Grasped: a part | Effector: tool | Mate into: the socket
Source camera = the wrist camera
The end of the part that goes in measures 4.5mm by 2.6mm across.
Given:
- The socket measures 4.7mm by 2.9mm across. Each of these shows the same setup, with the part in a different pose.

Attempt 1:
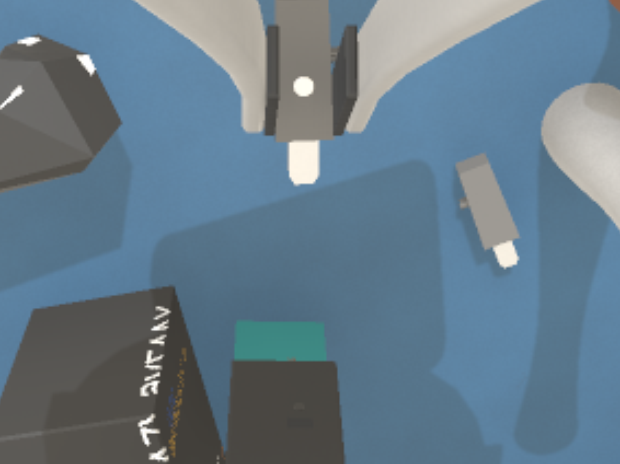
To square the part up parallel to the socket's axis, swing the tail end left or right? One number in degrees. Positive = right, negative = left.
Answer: +3
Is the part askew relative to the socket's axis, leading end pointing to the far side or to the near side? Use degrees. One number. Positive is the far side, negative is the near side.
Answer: 0
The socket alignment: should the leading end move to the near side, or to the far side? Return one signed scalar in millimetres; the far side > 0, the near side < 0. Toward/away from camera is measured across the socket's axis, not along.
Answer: +1
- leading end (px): (303,181)
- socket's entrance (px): (299,422)

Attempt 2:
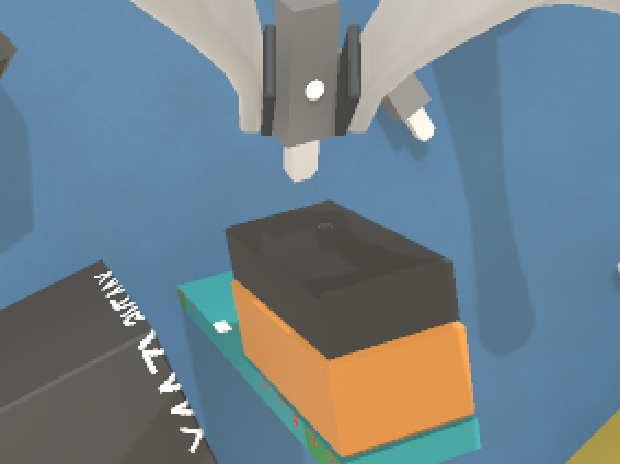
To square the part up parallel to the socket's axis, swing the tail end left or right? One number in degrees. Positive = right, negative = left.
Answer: -10
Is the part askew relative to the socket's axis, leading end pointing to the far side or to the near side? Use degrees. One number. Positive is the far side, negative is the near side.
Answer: +20
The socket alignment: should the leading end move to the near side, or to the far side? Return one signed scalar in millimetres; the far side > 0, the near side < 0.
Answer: +3
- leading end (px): (300,177)
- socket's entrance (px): (335,232)

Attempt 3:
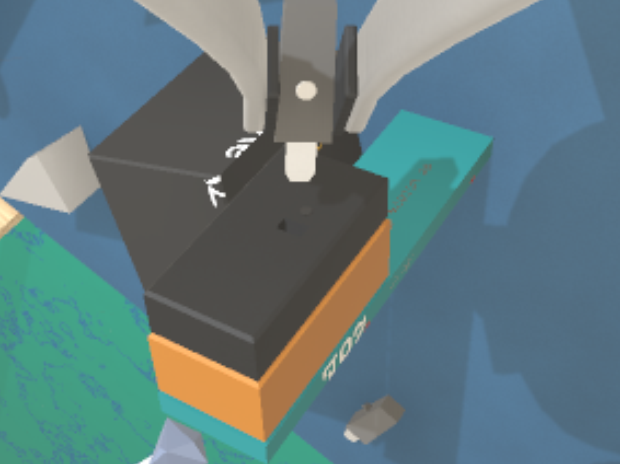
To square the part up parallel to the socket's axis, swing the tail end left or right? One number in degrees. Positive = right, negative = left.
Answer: -5
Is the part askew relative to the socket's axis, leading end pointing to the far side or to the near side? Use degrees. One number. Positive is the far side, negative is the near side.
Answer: -8
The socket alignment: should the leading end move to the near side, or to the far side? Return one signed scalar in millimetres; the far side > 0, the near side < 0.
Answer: +1
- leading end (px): (299,178)
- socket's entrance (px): (292,227)

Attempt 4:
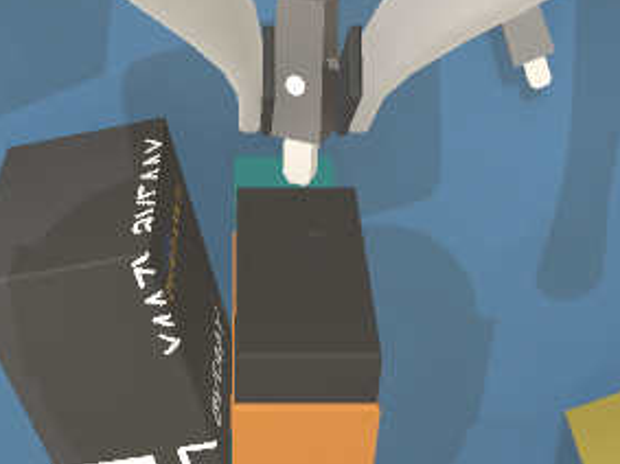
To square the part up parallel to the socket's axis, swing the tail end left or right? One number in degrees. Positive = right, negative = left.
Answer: 0
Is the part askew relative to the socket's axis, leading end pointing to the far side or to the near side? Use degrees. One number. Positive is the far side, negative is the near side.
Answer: -7
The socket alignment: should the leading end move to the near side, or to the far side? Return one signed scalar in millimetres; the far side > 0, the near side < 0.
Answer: -3
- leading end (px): (299,181)
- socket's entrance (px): (317,251)

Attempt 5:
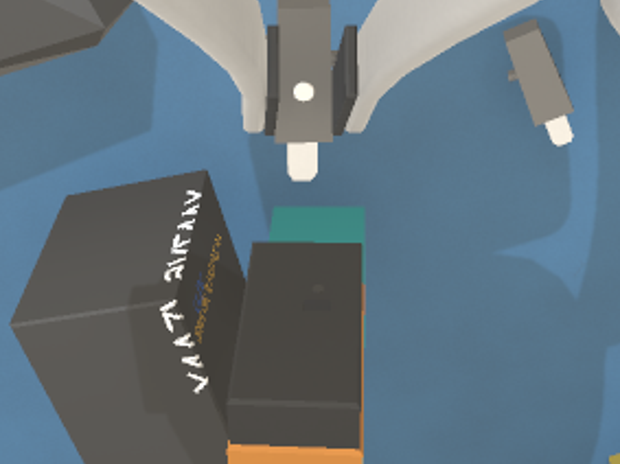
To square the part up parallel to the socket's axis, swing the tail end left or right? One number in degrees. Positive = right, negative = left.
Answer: -2
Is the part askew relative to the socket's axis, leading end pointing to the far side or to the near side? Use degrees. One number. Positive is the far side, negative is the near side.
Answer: +2
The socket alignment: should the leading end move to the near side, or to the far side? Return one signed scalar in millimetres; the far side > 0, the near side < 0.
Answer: +1
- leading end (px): (302,177)
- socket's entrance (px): (317,305)
